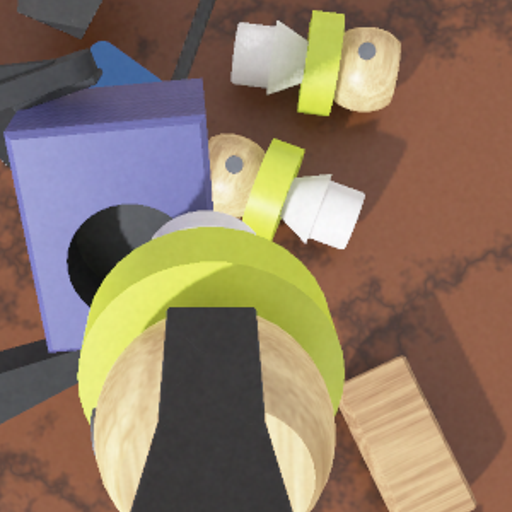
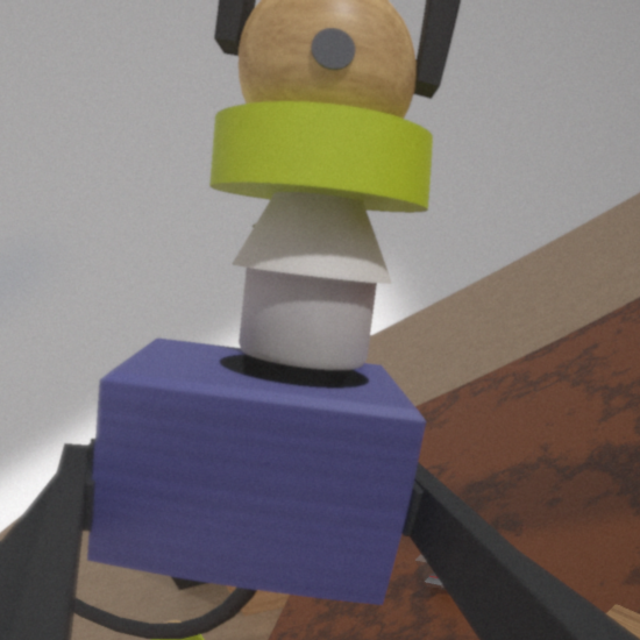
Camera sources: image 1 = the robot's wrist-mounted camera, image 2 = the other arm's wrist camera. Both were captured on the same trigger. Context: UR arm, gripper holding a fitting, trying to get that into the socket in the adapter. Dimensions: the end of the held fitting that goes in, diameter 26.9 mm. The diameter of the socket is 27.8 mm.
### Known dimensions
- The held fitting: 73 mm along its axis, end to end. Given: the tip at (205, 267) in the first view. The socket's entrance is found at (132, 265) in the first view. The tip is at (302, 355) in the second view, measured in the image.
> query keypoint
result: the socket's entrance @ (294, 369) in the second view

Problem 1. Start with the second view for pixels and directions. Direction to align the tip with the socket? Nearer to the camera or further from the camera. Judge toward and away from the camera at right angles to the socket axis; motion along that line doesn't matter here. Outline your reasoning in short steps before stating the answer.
The second view: tip at (302, 355), socket at (294, 369)
The first view: tip at (205, 267), socket at (132, 265)
Let g be the gap along the axis, d the offset away from the second view's camera, and s the offset to the right in the second view
s ≈ 1.1 mm
In the second view it looks 3.0 mm out along the axis: 0.98 g + 0.18 d = 3.0
In the first view it looks 15.5 mm across the axis (right is positive): 0.98 d + 0.19 s = 15.5
Solving: g = 0.2 mm, d = 15.6 mm
Answer: nearer

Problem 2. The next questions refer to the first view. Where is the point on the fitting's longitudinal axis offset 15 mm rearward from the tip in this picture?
(206, 299)

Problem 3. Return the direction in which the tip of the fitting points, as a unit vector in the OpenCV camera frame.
[-0.03, -0.51, 0.86]

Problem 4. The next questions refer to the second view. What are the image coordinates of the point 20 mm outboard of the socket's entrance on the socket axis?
(307, 259)

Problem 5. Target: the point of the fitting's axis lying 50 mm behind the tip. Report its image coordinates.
(324, 112)

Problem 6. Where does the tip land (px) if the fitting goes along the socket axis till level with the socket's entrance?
(302, 356)

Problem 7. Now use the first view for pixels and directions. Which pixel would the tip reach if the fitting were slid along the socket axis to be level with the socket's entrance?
(205, 267)
